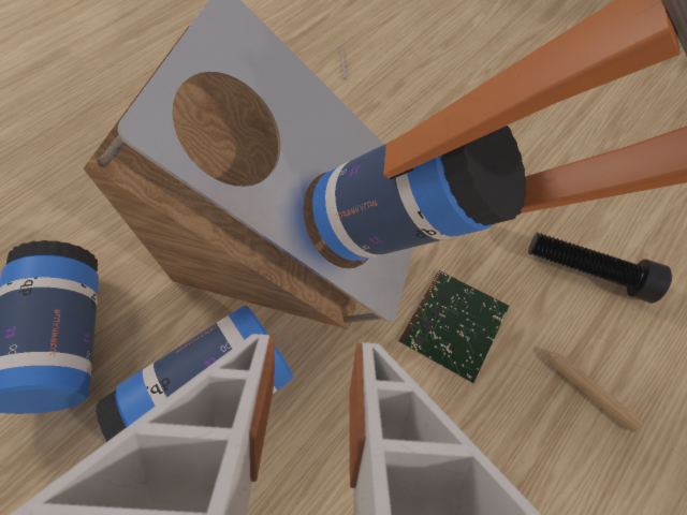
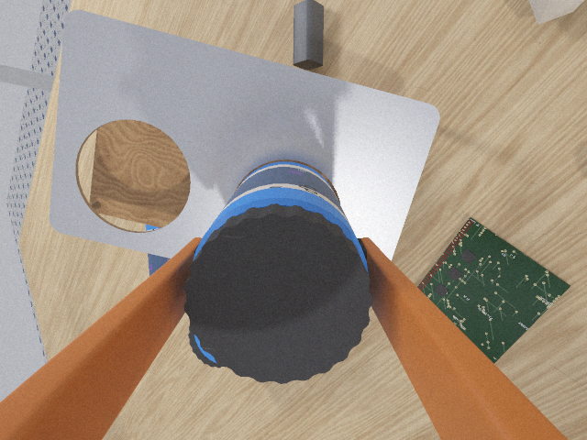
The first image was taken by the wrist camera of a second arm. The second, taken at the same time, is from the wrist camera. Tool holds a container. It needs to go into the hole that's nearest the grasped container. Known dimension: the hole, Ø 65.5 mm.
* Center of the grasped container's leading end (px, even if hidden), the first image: (347, 215)
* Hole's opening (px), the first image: (343, 219)
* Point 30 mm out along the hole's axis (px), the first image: (376, 207)
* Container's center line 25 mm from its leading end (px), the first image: (375, 205)
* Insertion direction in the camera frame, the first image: [-0.67, 0.18, 0.72]
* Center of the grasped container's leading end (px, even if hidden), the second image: (285, 214)
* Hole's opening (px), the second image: (285, 215)
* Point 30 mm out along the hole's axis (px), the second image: (284, 231)
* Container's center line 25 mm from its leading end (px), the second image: (284, 226)
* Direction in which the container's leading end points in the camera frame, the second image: [0.00, -0.28, 0.96]
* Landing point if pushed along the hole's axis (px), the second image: (285, 212)
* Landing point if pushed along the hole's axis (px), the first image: (343, 216)
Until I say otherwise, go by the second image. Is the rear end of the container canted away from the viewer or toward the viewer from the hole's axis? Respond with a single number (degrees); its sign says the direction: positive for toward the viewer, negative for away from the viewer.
0.0
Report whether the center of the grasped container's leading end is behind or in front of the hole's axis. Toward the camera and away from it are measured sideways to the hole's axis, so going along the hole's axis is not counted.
In front
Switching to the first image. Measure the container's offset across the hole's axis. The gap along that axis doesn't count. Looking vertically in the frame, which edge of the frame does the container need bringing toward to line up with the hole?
The bottom edge
